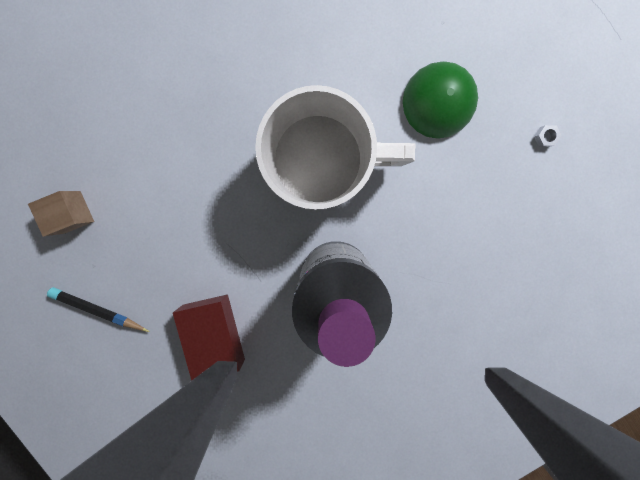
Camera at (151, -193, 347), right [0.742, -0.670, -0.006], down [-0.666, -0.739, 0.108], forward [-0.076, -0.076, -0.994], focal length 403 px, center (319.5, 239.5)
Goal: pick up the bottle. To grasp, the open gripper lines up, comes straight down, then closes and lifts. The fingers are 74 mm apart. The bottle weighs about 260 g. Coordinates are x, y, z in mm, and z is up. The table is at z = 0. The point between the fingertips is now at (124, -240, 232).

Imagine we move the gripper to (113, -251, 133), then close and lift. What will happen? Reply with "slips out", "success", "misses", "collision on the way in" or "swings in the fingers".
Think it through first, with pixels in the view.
Open fingertips: (275, 319) and (410, 323)
Their height above the table: 133 mm
Way in: clear.
The fingers overlap it by 25 mm from their tips.
Width at the pads: 27 mm
Once gripped, the pads press on it head-on.
Weight: about 260 g
Center of mass: (338, 293), 1 mm horizontally from the middle of where it's gripped
The pads can hold that.
Answer: success
